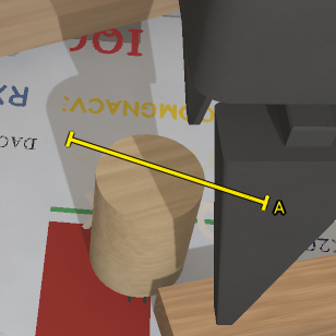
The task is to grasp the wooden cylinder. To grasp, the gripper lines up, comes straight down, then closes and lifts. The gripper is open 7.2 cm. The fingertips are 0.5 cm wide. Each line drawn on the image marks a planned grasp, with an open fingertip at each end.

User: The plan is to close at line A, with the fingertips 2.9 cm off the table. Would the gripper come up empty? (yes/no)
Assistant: yes
